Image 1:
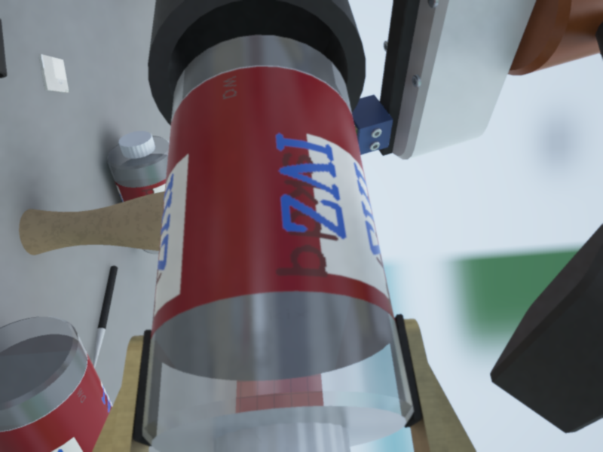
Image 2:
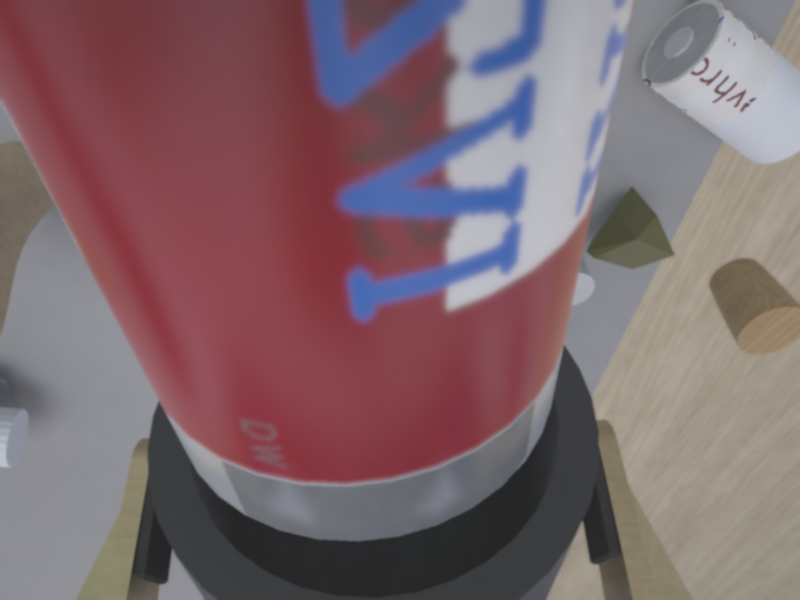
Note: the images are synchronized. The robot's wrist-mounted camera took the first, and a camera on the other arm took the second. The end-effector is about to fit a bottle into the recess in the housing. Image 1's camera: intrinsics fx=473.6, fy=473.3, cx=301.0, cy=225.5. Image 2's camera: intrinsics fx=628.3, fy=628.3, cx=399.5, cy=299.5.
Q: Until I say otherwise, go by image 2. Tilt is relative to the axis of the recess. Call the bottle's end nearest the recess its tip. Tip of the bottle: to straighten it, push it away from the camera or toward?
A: Away

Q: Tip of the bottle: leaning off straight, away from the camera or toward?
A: Toward

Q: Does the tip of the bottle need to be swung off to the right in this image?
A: No.

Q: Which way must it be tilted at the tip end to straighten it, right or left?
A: left

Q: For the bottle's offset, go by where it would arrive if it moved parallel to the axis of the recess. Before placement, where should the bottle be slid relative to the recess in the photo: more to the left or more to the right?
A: It should be slid more to the right.

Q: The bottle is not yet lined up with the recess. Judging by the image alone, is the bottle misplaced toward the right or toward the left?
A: Toward the left

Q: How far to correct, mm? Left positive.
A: -1.0 mm
